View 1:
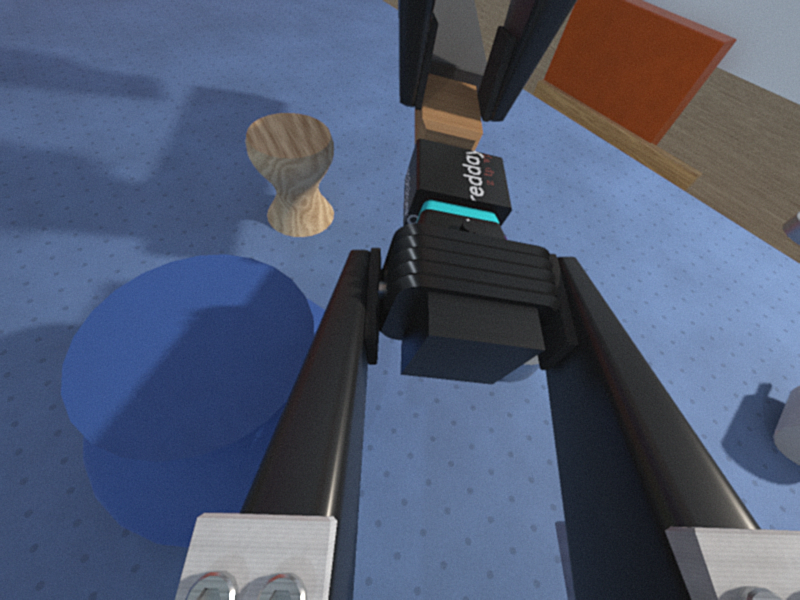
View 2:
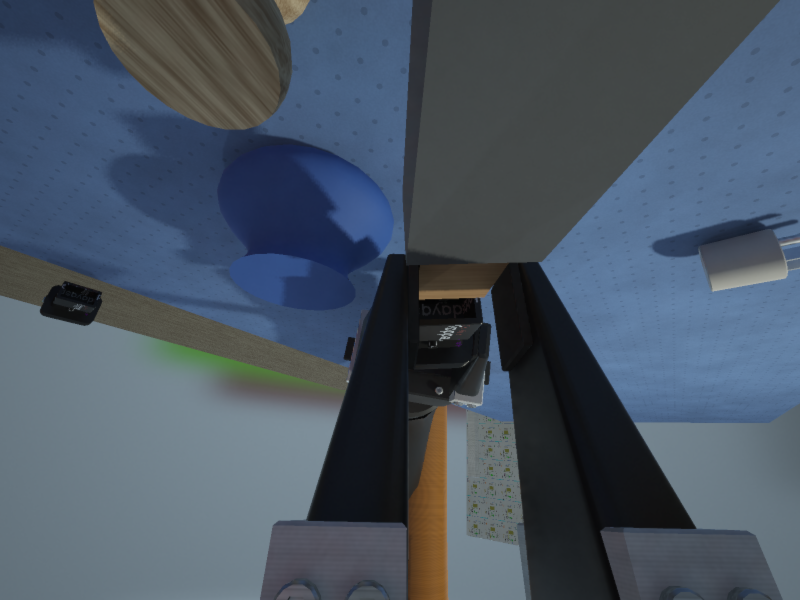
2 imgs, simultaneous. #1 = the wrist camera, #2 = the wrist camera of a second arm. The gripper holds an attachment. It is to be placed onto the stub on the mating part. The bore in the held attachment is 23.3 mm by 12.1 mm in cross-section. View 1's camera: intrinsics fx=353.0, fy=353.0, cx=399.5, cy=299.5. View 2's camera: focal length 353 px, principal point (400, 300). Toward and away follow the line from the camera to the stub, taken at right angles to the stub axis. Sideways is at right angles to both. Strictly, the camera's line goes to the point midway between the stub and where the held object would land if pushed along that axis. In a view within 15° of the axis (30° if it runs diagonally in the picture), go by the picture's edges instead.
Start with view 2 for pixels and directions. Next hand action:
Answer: It's lined up and straight, so slide it straight on.

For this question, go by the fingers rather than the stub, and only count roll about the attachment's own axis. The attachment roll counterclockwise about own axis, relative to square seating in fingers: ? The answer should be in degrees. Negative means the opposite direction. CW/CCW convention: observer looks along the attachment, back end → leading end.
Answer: -12
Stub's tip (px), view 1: (448, 143)
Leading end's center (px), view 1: (452, 169)
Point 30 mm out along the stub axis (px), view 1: (452, 205)
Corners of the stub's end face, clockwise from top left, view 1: (426, 128), (475, 140), (468, 156), (421, 145)
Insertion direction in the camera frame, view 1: [0.03, -0.86, 0.52]
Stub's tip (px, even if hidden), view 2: (446, 285)
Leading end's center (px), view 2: (441, 302)
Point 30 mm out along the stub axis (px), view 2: (435, 314)
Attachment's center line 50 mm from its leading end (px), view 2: (427, 337)
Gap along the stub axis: 14.3 mm
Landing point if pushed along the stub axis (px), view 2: (447, 286)
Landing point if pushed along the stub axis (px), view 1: (449, 141)
